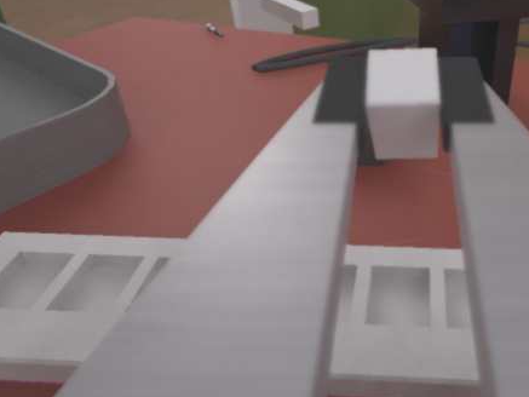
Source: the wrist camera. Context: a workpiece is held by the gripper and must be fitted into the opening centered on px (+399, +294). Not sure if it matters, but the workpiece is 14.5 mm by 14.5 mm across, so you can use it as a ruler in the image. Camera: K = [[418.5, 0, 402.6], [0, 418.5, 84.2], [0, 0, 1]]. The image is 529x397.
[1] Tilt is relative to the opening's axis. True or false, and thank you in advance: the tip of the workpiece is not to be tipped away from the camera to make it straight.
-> True

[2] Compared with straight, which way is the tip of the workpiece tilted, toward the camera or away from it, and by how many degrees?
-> Away from the camera, 21°

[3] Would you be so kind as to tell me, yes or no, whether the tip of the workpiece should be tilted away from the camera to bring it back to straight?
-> No

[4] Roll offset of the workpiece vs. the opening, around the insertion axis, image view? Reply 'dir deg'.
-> ccw 2

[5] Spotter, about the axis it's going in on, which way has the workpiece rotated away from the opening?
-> Counterclockwise

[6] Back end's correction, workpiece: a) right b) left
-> a

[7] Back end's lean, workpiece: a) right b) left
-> b

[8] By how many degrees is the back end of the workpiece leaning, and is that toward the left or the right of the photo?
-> 3°, toward the left.

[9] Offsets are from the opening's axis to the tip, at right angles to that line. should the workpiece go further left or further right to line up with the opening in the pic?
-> further left

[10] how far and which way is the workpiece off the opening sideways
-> 1.5 mm right

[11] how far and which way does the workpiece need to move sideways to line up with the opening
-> 1.5 mm left

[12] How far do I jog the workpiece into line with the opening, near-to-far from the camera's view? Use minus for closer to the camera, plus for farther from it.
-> -13.0 mm
